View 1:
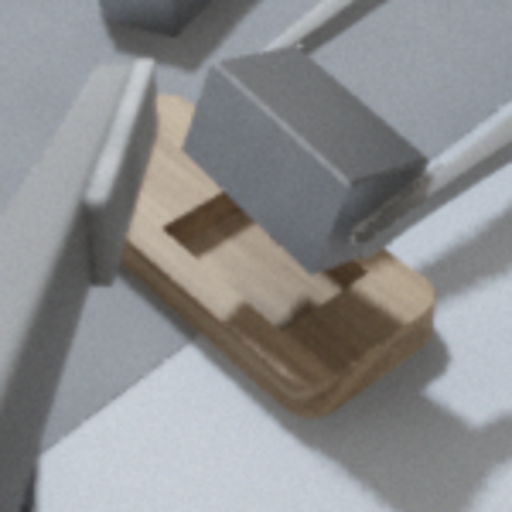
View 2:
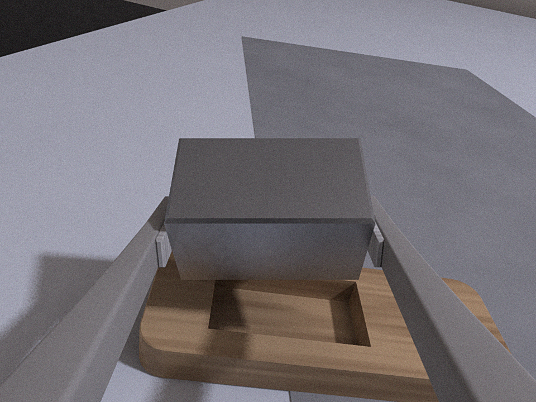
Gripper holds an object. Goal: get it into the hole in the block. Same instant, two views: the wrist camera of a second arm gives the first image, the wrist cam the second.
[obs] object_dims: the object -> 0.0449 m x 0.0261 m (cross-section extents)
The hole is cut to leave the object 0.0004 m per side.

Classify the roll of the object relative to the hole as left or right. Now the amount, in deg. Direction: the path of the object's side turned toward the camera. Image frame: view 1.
Right, 1.5°

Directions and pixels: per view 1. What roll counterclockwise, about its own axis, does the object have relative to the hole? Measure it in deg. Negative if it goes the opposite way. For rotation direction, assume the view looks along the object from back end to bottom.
1.5

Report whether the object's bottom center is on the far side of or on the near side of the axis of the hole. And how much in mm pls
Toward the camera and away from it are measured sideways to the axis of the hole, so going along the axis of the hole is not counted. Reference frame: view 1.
Near side, 8 mm

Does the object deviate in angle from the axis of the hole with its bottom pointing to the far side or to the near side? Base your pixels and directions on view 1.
Near side

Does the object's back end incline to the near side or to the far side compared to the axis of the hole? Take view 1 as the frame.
Far side

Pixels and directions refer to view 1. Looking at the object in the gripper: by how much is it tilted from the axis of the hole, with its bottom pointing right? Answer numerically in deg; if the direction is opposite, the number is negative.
-20.4
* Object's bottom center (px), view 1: (284, 199)
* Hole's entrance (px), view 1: (262, 249)
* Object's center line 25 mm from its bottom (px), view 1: (320, 111)
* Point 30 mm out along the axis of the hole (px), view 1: (256, 154)
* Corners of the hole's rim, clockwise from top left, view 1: (159, 228), (245, 177), (369, 272), (281, 331)
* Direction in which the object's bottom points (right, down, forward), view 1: [-0.33, 0.80, 0.50]
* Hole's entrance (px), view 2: (289, 302)
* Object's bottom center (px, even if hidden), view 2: (269, 238)
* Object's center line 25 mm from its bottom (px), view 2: (269, 177)
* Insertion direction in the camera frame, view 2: [-0.16, 0.83, 0.53]
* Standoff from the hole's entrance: 23 mm
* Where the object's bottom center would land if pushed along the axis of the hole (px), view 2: (257, 298)
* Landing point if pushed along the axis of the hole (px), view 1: (288, 271)

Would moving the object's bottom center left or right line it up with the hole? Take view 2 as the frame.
Right

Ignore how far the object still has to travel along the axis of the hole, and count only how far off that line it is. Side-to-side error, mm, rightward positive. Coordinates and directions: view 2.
-9 mm
